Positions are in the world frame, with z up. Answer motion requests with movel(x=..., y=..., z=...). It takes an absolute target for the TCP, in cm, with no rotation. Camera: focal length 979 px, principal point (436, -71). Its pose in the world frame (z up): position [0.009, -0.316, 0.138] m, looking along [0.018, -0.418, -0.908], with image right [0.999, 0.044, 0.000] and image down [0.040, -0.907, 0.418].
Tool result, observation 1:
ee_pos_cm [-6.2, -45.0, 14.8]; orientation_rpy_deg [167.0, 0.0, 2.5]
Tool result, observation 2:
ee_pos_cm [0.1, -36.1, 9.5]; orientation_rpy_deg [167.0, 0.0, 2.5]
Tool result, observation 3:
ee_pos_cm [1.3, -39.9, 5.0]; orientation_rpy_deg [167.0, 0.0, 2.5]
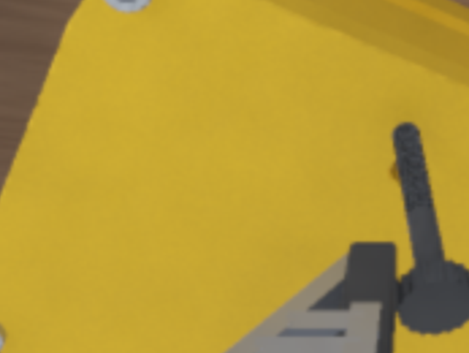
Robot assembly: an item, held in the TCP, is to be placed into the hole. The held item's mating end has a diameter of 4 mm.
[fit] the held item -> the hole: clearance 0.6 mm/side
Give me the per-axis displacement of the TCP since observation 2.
[1.2, -3.8, -4.5]
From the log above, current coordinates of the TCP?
[1.3, -39.9, 5.0]
